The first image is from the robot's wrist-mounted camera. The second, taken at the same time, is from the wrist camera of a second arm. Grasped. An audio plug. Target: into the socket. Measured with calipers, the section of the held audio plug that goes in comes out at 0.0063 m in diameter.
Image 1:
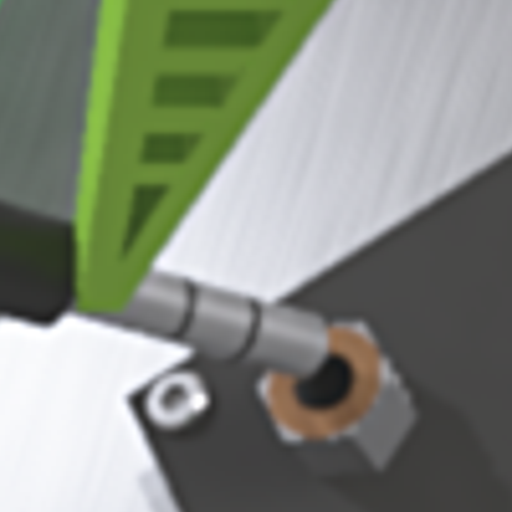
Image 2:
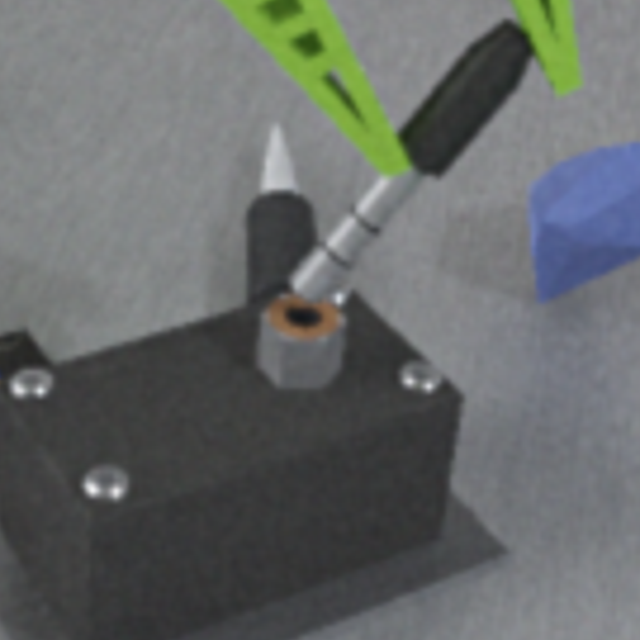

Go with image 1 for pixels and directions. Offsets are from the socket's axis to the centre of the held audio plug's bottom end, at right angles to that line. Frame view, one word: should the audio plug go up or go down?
down
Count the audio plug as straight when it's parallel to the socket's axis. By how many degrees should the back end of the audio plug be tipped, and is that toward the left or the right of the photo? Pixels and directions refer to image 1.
34°, toward the right.
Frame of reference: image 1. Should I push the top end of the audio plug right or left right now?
Right
